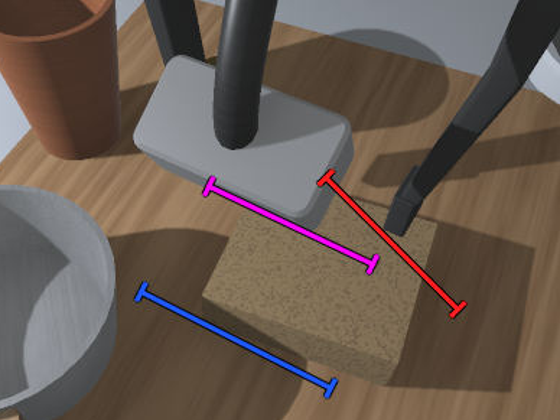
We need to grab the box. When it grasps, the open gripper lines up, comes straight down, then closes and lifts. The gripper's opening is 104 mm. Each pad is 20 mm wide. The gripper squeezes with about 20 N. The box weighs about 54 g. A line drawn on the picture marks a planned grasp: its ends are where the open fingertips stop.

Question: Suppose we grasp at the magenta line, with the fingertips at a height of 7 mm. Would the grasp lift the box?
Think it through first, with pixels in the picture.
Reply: Open fingertips: [208, 186] and [372, 264]
Way in: a finger hits the box at [374, 259].
Answer: No
